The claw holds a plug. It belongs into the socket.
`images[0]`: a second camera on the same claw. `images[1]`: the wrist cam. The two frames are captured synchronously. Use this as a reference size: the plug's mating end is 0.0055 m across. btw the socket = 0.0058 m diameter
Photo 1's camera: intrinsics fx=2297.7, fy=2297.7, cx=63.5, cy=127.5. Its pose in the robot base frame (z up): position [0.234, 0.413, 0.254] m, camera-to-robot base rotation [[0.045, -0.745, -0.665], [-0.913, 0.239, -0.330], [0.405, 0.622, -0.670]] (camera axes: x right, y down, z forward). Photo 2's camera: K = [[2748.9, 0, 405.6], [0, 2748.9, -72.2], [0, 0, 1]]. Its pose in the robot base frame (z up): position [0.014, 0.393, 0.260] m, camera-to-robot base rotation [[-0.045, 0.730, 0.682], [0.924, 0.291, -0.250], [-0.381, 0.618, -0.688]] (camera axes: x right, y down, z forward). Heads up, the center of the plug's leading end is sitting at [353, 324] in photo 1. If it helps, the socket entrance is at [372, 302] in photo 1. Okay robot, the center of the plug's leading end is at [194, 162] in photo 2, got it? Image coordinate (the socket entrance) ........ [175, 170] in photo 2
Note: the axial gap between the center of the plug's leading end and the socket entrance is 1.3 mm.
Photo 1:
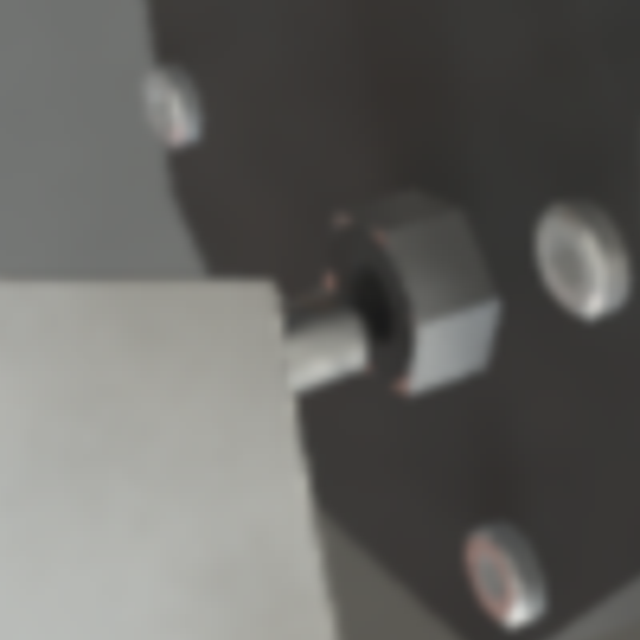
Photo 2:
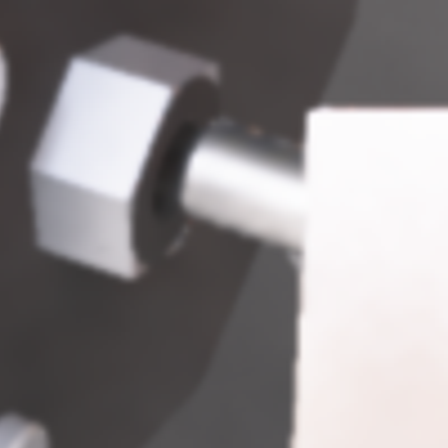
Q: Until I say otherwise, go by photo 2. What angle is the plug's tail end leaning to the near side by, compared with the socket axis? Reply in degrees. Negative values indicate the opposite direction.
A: 1

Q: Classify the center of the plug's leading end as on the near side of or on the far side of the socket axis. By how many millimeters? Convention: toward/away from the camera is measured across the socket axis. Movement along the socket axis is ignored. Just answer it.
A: Near side, 1.2 mm

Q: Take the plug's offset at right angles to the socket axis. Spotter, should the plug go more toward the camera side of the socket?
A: No

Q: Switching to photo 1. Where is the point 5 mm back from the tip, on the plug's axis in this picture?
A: [287, 348]

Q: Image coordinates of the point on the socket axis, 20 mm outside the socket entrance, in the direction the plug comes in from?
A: [92, 393]

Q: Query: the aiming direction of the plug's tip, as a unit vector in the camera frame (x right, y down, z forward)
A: [0.90, -0.28, 0.33]

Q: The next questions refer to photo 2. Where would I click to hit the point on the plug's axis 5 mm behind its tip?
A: [277, 191]

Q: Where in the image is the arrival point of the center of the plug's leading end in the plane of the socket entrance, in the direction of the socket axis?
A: [172, 155]

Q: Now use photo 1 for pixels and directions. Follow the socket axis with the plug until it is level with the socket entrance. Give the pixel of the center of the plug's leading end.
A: [371, 318]
